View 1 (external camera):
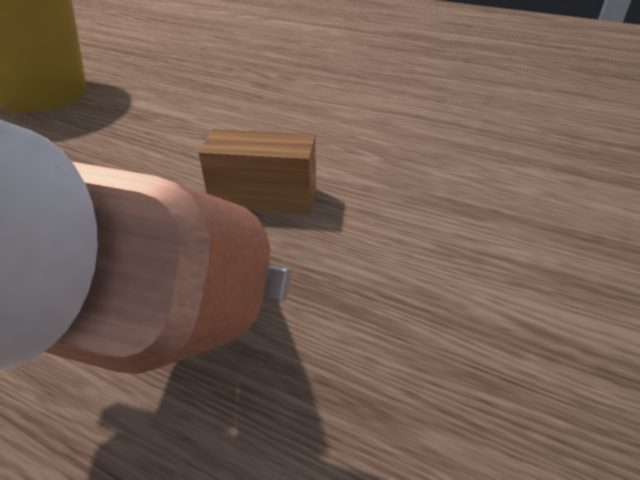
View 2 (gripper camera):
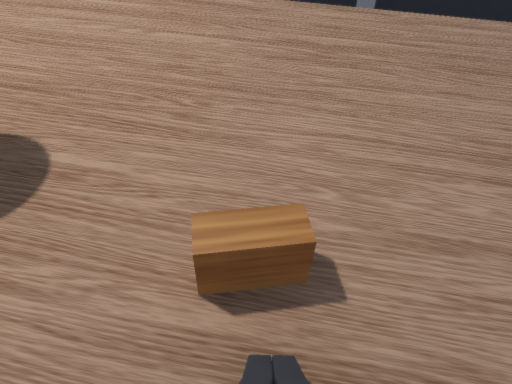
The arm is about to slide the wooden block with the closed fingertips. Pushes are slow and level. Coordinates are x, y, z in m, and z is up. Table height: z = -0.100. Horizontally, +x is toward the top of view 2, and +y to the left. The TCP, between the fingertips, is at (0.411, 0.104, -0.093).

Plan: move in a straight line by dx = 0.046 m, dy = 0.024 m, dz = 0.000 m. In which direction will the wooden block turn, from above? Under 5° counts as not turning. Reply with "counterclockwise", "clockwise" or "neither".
clockwise
